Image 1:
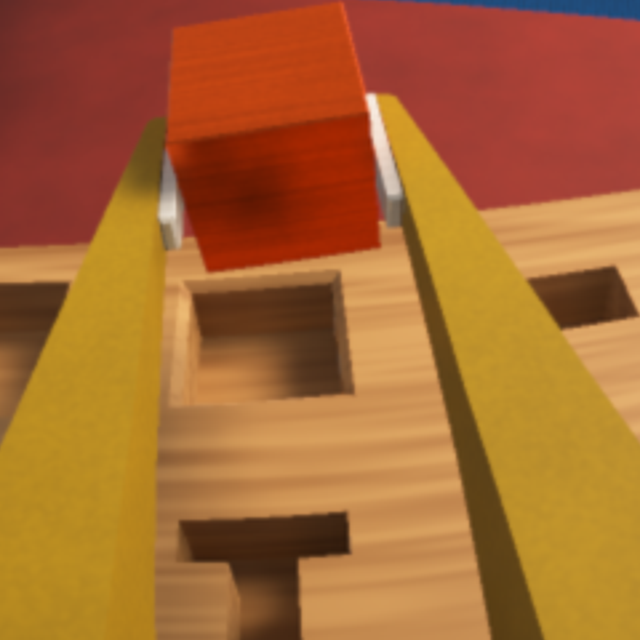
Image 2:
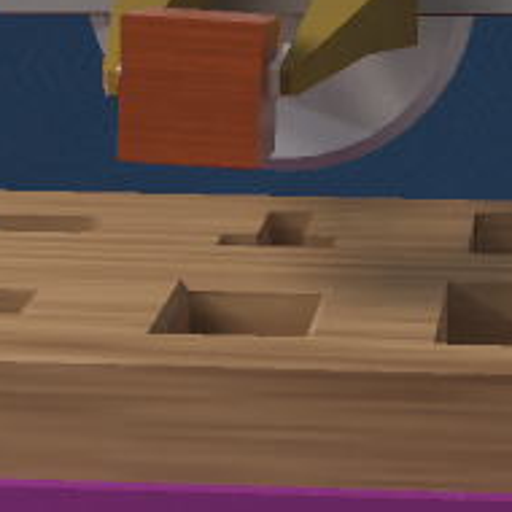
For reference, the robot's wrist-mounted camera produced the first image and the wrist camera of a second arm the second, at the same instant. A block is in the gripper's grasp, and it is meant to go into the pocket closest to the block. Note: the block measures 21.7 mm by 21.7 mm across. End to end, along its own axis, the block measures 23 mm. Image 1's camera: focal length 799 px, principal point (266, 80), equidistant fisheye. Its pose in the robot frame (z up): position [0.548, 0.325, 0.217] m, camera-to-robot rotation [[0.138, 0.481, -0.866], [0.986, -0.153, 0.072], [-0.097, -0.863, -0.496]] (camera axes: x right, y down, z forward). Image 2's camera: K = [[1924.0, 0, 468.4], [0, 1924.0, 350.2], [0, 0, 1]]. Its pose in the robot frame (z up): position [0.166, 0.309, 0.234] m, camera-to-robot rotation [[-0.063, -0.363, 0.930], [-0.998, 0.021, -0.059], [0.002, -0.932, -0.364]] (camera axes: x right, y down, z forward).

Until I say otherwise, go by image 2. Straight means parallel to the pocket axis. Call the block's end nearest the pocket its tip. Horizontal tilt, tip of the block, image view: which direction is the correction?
Right
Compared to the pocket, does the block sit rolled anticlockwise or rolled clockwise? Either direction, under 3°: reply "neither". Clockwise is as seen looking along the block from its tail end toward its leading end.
neither
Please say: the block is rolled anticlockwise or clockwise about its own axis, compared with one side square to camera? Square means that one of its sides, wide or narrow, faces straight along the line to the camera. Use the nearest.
Clockwise
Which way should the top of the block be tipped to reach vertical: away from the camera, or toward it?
toward
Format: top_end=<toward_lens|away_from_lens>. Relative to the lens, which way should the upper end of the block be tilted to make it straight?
top_end=toward_lens
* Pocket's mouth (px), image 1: (260, 334)
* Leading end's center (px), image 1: (286, 199)
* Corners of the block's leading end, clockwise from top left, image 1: (206, 155), (356, 133), (381, 249), (207, 275)
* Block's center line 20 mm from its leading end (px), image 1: (264, 83)
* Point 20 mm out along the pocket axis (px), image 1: (245, 237)
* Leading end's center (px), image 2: (198, 157)
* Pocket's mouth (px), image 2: (243, 306)
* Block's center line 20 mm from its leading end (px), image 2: (202, 30)
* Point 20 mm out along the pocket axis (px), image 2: (238, 190)
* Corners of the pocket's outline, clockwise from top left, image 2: (187, 282), (323, 285), (303, 333), (158, 330)
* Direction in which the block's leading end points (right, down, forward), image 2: [-0.06, 0.97, 0.23]
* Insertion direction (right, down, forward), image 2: [0.00, 0.93, 0.36]
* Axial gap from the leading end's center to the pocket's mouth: 25.5 mm
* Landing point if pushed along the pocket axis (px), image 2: (206, 307)
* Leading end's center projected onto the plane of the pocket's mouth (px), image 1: (300, 328)
